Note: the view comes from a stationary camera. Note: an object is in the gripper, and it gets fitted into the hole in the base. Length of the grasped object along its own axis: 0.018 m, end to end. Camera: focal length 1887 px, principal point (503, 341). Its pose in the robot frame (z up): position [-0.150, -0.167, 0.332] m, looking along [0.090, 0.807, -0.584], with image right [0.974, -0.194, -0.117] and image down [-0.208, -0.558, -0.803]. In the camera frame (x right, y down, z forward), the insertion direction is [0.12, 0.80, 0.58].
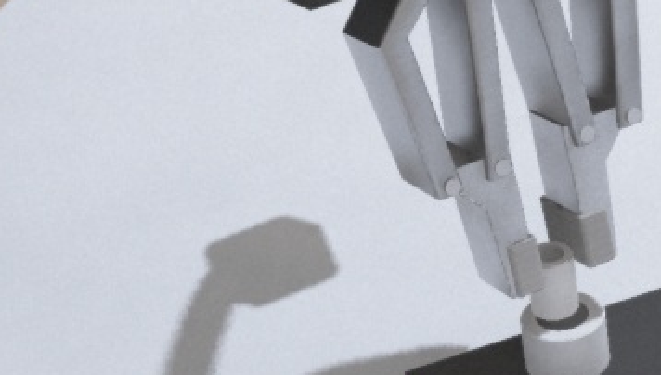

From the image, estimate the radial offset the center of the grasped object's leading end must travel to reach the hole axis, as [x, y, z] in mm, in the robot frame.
[1.2, -3.4, 0.0]
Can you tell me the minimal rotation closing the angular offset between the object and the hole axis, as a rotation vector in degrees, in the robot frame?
[0, -1, 0]
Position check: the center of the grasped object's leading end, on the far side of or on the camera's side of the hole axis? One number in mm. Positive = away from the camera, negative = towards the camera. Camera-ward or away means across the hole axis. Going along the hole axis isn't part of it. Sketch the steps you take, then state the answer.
Lower end at (555, 306), hole at (562, 315)
Gap along the axis ≈ 1.1 mm
Pushed straight in, it lands at (555, 309)
Its miss has a component of 6.3 px away from the camera
Scale that way ≈ 2.02 px/mm
Offset = 6.3 / 2.02 = 3.1 mm
Answer: 3.1
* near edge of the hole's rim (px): (564, 330)
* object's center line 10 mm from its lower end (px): (551, 277)
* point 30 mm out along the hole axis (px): (551, 226)
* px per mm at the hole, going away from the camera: 2.0
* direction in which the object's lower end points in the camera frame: [0.11, 0.81, 0.58]
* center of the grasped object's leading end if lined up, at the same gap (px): (561, 311)
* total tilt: 1°
